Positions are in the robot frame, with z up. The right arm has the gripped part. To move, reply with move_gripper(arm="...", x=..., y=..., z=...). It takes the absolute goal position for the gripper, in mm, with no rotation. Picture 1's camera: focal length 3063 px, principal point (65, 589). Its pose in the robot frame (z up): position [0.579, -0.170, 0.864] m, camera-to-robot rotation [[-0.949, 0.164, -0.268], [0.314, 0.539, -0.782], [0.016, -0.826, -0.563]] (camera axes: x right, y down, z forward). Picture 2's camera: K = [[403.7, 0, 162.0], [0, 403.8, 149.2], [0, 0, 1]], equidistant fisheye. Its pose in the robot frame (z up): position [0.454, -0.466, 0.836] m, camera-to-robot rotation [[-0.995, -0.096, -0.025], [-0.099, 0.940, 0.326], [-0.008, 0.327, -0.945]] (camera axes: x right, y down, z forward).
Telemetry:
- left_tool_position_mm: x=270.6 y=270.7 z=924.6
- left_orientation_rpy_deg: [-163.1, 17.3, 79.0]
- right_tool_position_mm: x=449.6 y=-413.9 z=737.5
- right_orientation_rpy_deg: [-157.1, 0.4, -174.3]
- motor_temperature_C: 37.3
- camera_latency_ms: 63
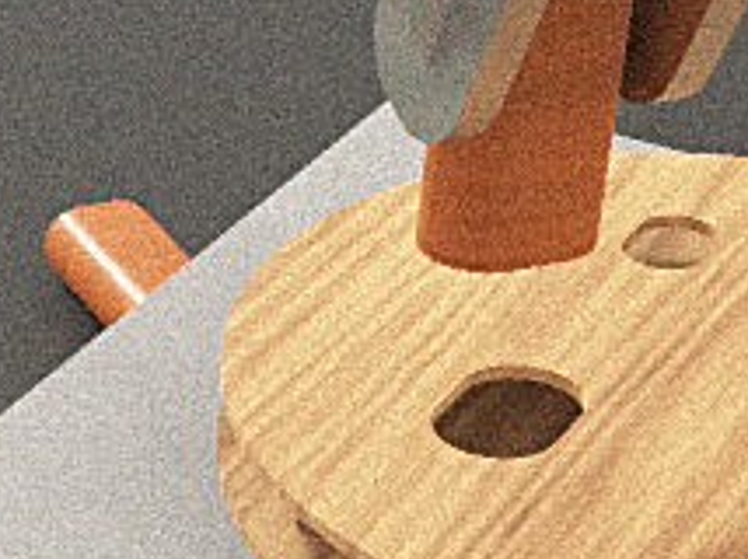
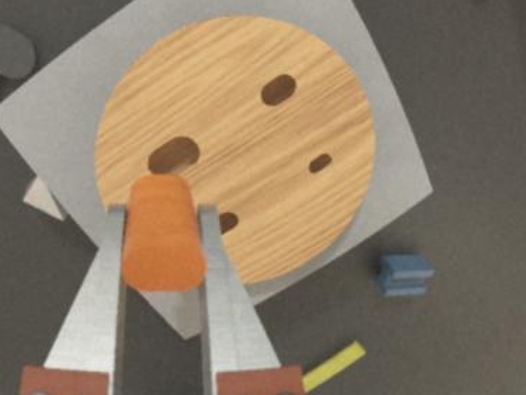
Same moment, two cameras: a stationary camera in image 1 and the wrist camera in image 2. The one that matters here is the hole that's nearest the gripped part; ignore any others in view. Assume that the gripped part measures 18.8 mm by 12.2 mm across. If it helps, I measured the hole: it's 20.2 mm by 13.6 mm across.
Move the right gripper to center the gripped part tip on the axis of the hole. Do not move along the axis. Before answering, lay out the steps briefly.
Now at x=449.6 y=-413.9 z=737.5
Move by x=-4.2 y=-3.4 z=0.0
x: 449.6 - 4.2 = 445.4
y: -413.9 - 3.4 = -417.3
z: 737.5 + 0.0 = 737.5
Final answer: move_gripper(arm="right", x=445.4, y=-417.3, z=737.5)
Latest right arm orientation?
[-157.1, 0.4, -174.3]
